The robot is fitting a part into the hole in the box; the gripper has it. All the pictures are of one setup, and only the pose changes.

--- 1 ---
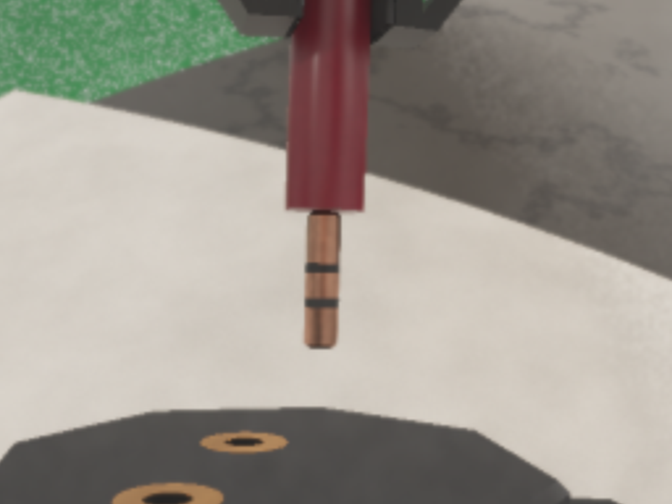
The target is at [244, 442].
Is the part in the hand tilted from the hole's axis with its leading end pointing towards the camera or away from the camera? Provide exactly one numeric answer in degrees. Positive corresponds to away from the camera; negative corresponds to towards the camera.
0.0
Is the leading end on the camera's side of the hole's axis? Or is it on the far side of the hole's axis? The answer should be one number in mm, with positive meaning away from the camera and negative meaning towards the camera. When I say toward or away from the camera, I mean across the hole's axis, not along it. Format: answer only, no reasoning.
6
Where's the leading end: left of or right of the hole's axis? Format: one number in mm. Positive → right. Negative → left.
7

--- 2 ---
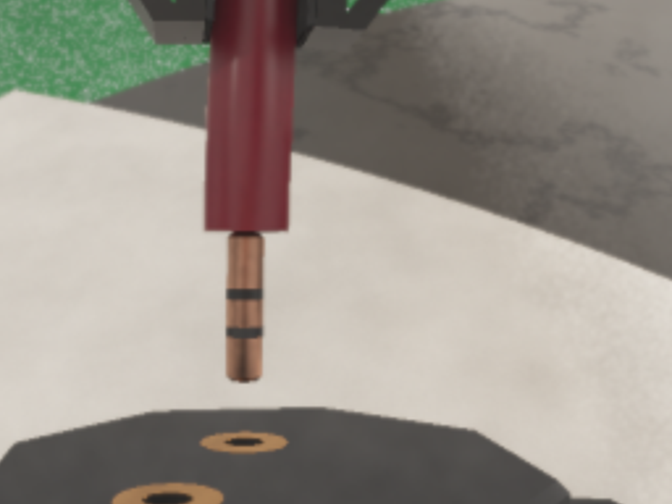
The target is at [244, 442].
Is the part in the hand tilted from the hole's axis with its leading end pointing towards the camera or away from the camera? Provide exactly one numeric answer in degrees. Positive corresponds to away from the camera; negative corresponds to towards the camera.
0.0
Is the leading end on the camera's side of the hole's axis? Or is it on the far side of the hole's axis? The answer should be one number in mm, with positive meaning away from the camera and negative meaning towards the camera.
0
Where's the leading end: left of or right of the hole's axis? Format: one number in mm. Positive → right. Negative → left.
0

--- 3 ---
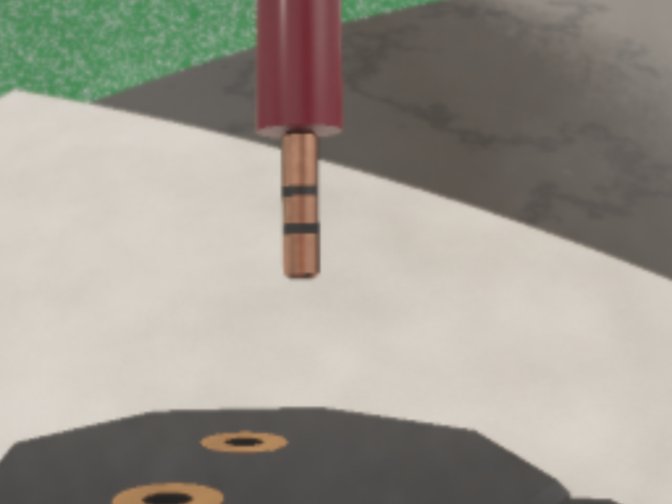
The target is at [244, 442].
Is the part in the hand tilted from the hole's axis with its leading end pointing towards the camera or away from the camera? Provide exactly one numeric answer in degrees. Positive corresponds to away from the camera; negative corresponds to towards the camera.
-0.5
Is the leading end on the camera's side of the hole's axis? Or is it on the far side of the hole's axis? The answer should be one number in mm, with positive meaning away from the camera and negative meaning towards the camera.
0
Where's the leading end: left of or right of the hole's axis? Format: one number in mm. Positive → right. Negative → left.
5

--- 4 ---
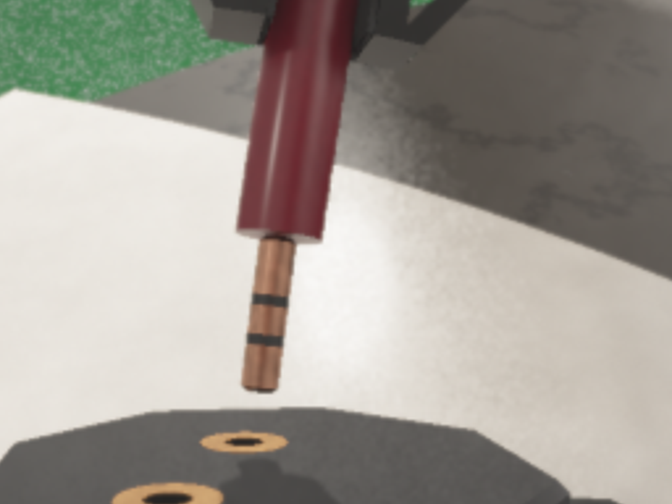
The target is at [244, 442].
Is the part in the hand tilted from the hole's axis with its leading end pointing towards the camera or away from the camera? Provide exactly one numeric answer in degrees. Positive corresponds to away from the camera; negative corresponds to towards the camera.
-6.0
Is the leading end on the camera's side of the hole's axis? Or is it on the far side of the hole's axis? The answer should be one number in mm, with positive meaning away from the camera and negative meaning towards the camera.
-4
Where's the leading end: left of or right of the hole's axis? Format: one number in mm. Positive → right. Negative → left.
1

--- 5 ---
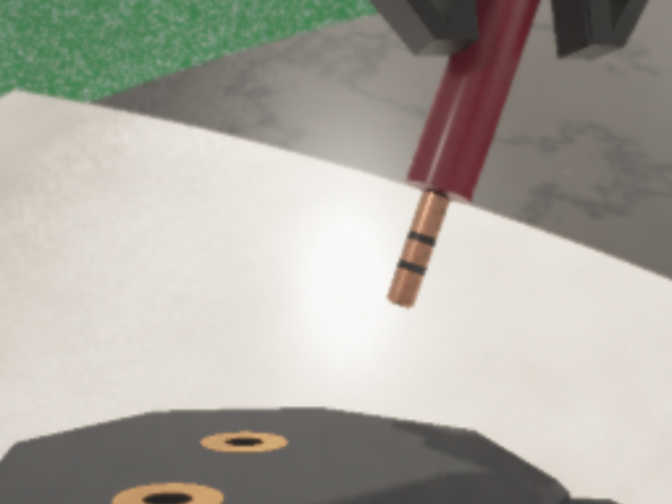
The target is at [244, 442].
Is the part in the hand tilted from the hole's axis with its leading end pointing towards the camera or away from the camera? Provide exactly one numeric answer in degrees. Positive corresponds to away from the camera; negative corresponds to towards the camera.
-1.8
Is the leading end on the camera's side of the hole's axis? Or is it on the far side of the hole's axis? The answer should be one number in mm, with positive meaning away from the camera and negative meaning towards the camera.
17
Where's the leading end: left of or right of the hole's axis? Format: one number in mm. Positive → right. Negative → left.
16

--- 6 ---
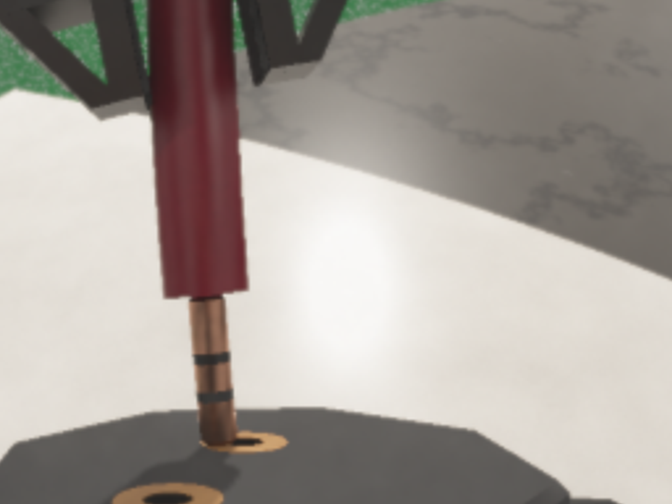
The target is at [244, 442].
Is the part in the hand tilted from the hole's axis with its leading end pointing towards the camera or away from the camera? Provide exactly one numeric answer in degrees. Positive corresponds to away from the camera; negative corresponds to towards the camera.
0.2
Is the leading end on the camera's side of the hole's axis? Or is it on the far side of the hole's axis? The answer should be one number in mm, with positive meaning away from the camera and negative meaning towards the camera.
-2
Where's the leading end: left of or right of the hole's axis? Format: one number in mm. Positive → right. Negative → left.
-2

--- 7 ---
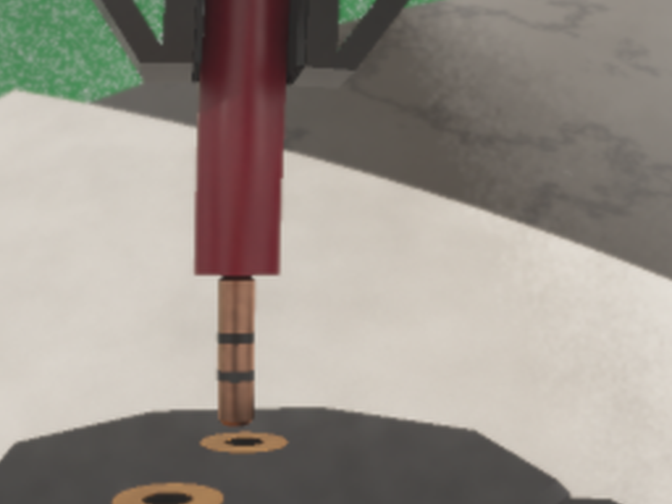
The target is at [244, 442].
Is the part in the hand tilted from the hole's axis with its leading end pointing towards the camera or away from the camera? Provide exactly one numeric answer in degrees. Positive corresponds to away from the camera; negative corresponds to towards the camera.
0.0
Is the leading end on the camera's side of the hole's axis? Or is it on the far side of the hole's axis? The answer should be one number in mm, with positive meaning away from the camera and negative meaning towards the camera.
-1
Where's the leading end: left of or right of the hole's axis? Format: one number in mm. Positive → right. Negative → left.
-1

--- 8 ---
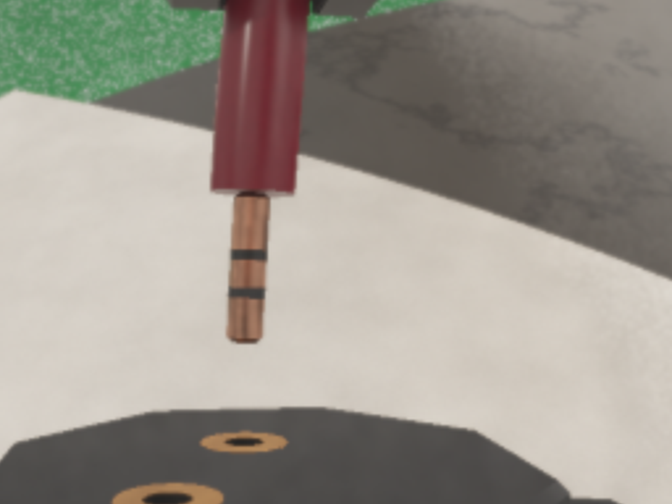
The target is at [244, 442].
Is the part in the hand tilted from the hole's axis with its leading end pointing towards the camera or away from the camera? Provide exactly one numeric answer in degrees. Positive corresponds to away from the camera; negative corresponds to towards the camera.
-0.8
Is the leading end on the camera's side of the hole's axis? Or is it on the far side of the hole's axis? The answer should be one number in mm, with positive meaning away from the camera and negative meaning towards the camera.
0
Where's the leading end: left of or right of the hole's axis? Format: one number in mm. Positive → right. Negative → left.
0
